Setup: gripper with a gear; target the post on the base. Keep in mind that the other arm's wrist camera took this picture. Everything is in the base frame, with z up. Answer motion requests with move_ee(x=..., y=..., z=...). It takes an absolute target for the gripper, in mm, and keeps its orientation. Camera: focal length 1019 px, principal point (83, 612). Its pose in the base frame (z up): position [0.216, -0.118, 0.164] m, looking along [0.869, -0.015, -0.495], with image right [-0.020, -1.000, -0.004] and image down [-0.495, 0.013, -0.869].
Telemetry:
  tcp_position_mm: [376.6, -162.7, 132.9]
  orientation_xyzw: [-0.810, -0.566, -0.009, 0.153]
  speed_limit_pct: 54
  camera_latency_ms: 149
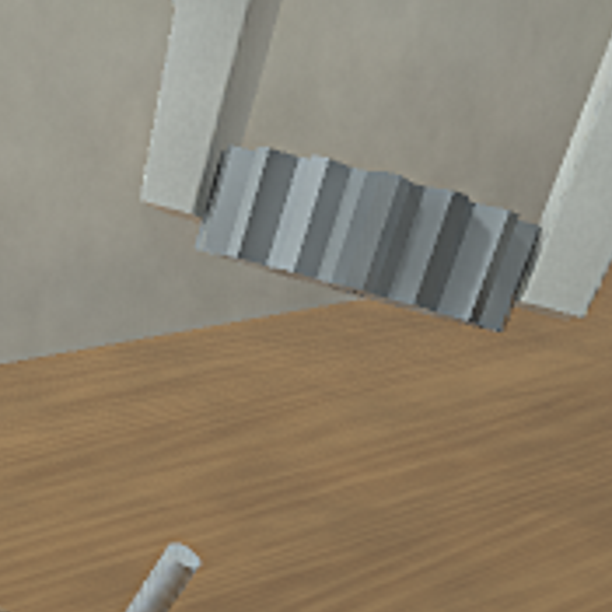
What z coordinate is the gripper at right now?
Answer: 132.9 mm
